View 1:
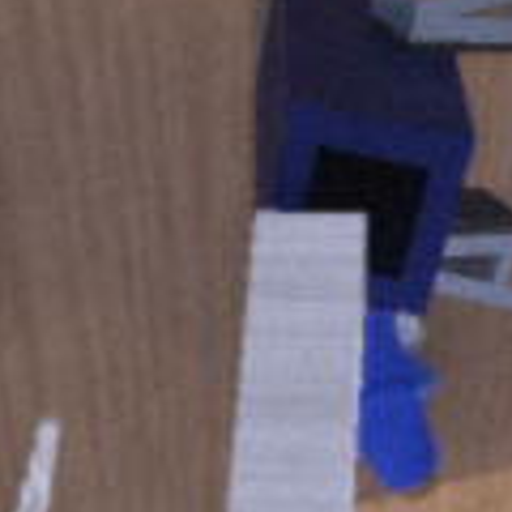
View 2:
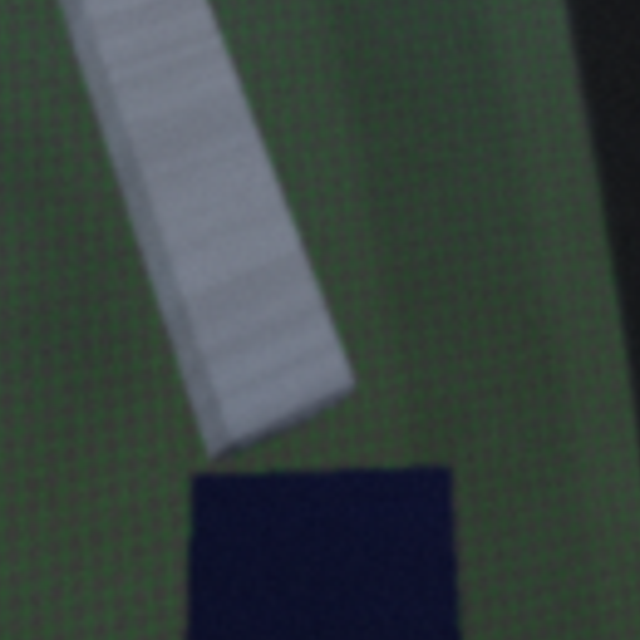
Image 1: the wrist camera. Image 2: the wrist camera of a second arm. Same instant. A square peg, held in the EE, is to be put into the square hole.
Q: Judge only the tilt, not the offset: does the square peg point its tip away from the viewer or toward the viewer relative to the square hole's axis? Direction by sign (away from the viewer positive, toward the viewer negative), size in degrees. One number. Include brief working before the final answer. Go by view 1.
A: If it were straight, the square peg would be seen about 25° from end-on
It's seen about 46° from end-on
Its tail end leans 46 - 25 = 21° away from the viewer, so its tip points toward the viewer
Answer: -21
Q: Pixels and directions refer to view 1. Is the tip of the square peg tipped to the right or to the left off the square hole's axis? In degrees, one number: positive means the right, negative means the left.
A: 7
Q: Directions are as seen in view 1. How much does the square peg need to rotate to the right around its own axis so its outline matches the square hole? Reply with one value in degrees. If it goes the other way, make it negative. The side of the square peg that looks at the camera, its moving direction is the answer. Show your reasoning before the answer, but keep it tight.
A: Across its tip, its midline runs from (266, 248) to (359, 248)
Matched to the square hole, that would run from (266, 239) to (357, 257)
So it's rolled about 14° to the left
Answer: 14
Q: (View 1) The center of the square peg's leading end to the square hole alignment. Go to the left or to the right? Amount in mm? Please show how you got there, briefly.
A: Tip at (312, 248), square hole at (360, 215)
Gap along the axis ≈ 2.5 mm
Pushed straight in, it lands at (311, 235)
Its miss has a component of 50.5 px to the left
Scale that way ≈ 11.46 px/mm
Offset = 50.5 / 11.46 = 4.4 mm
Answer: 4.4 mm right
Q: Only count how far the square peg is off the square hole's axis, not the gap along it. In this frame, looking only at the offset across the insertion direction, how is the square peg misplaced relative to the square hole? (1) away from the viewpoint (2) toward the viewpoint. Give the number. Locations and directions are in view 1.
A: 1
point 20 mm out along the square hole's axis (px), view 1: (372, 327)
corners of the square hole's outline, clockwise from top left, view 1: (317, 144), (432, 168), (401, 280), (292, 259)
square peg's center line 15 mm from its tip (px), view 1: (301, 389)
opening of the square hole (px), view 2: (321, 469)
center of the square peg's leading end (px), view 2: (284, 429)
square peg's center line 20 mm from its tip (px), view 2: (186, 155)
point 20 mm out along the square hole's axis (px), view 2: (315, 155)
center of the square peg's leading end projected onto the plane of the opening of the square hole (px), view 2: (284, 471)
